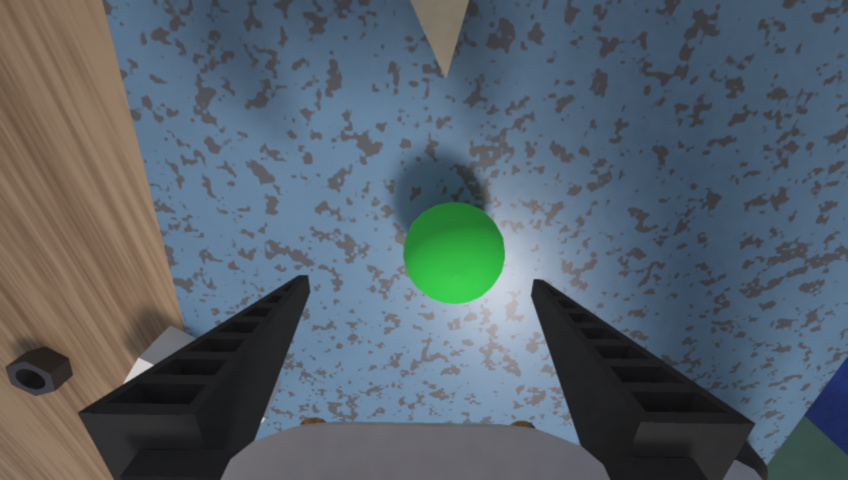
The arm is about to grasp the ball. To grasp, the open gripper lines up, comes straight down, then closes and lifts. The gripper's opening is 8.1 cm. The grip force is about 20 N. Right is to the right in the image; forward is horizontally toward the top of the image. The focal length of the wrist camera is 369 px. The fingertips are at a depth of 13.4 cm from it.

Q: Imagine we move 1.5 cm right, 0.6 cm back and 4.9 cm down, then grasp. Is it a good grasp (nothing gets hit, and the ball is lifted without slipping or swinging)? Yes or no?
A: Yes
